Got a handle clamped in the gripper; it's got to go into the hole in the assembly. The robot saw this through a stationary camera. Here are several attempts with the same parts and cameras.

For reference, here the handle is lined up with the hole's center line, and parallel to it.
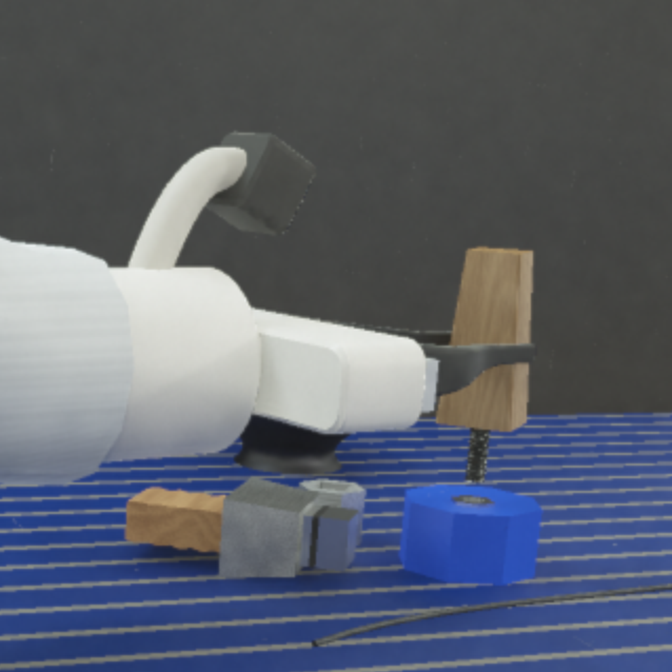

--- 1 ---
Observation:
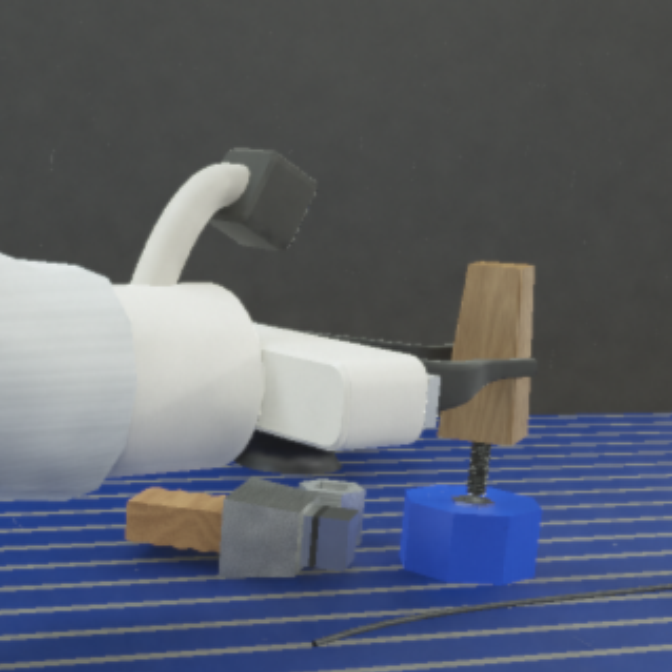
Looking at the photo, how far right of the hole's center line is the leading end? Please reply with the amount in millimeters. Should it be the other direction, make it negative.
1.1

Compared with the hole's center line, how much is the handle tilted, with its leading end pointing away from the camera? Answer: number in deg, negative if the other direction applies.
0
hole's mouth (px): (472, 499)
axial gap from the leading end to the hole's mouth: 2.3 mm

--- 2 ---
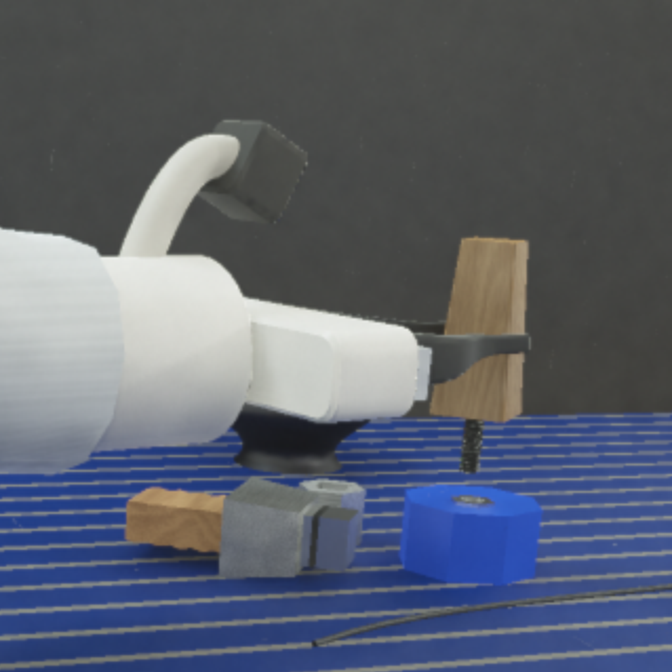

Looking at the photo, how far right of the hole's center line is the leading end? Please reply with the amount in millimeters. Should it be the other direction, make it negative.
-2.6

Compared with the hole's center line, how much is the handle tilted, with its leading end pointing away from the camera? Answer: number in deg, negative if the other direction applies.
0
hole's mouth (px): (472, 499)
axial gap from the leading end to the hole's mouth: 11.4 mm

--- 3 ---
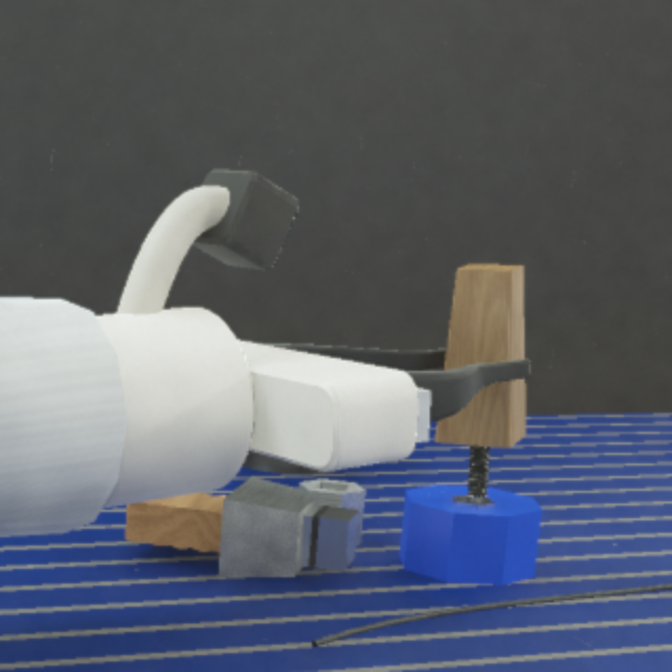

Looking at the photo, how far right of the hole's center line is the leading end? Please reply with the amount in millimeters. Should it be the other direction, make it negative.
1.6

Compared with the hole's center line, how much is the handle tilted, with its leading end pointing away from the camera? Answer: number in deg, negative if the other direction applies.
1
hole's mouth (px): (472, 499)
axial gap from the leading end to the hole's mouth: 1.5 mm

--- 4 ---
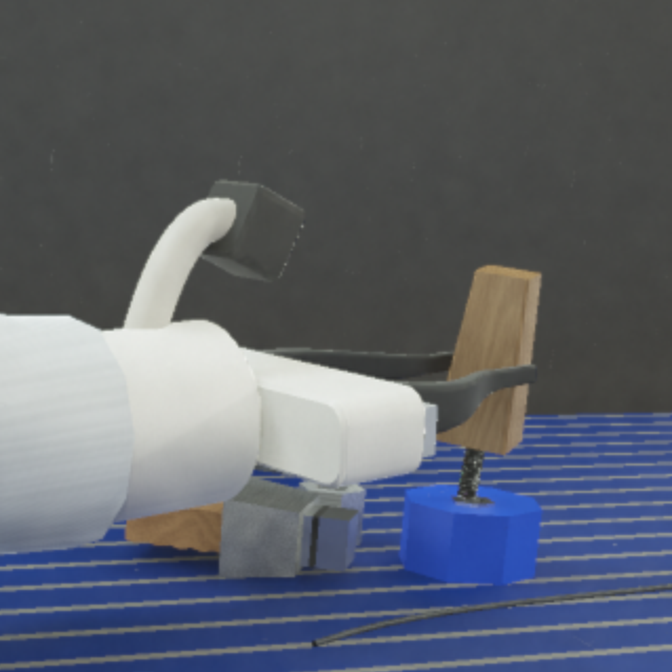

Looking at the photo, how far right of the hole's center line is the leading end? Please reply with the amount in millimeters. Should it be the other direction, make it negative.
-2.5

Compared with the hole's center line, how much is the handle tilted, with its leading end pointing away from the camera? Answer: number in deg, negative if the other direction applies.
4
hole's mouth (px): (472, 499)
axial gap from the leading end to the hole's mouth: 0.5 mm

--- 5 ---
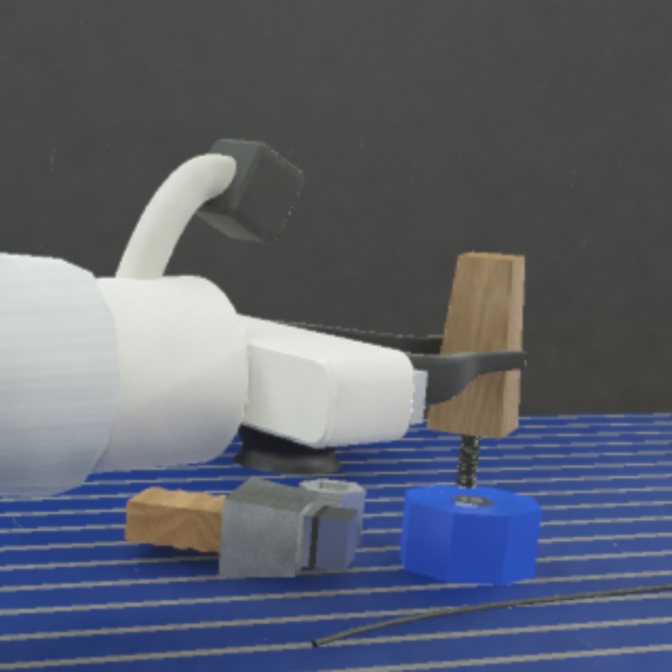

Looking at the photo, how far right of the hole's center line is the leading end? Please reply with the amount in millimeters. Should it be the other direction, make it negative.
-3.2

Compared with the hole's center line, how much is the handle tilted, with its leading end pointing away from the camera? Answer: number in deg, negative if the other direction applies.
1
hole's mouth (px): (472, 499)
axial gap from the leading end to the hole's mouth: 5.8 mm

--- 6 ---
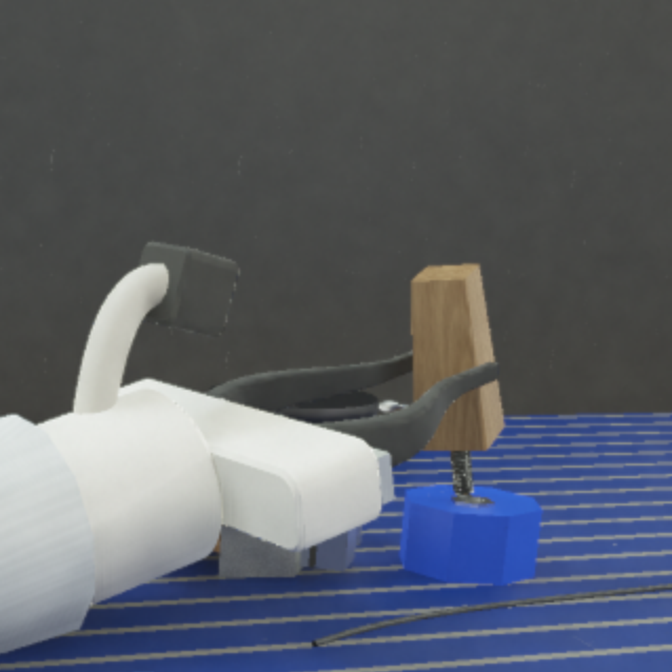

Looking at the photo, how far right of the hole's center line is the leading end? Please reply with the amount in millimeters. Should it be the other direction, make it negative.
-3.7

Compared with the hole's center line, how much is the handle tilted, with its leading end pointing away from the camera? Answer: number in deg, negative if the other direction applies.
10
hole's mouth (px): (472, 499)
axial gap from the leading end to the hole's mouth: 1.9 mm

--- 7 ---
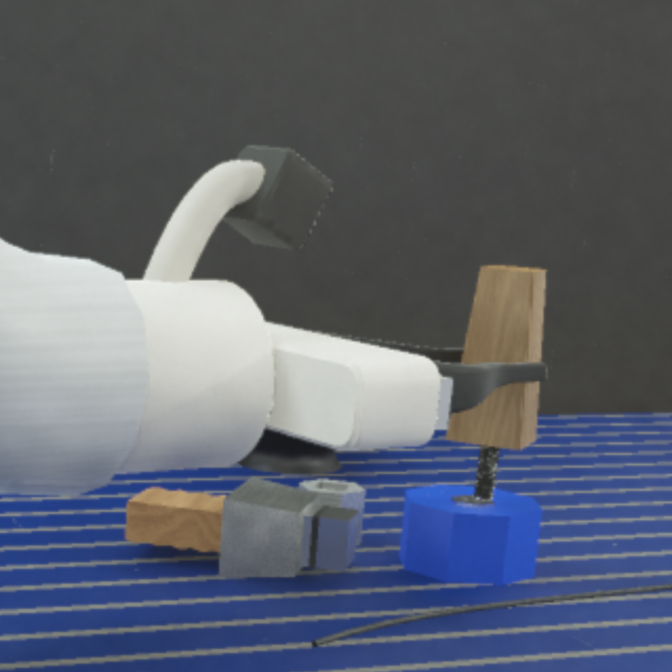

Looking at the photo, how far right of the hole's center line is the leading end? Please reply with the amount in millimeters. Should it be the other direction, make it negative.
3.9
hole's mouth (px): (472, 499)
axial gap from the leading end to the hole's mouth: 1.3 mm
